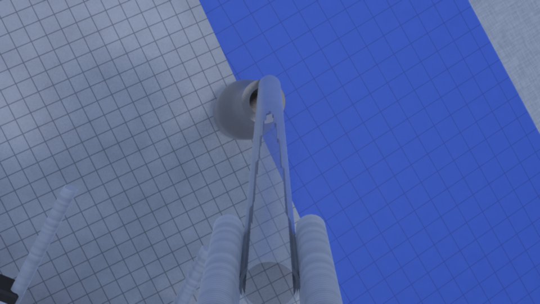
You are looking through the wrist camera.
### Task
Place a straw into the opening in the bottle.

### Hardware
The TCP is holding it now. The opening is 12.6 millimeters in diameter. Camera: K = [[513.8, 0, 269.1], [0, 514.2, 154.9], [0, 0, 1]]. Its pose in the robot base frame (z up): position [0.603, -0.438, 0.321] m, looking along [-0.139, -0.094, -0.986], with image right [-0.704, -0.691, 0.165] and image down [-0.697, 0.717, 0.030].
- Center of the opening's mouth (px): (263, 101)
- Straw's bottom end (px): (269, 85)
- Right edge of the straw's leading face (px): (280, 86)
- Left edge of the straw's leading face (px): (258, 85)
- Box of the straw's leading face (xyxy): [258, 75, 280, 96]
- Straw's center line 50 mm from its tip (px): (269, 115)
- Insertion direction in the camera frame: [-0.16, -0.03, 0.99]
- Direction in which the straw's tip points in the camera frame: [0.00, -0.33, 0.94]

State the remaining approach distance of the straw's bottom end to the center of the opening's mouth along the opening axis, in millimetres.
Unclear when looking along the axis: probably 0 to 19 mm. A side view would settle it.
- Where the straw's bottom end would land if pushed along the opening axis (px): (268, 86)

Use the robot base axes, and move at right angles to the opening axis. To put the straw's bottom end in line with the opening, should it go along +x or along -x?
-x

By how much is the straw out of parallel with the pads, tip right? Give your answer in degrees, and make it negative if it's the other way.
0

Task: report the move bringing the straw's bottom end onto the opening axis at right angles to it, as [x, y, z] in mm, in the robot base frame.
[-3.1, 6.0, 0.0]

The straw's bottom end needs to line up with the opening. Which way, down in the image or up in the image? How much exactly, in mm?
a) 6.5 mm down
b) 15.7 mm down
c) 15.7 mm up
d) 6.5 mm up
a

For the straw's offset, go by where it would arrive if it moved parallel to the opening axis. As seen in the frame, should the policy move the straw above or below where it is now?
Below

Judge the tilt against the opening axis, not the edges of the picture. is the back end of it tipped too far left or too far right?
left

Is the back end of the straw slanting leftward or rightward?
It slants leftward.

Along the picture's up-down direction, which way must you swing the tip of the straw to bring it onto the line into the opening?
Downward

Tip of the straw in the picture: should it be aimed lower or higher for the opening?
lower

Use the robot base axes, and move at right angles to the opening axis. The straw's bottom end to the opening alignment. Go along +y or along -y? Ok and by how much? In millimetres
+y, 6.0 mm

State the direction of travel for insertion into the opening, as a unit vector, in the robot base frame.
[0.00, 0.00, -1.00]

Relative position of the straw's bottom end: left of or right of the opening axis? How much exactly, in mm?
Right, 2.0 mm

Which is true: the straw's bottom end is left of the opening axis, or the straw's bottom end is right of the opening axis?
Right
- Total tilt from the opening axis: 20°
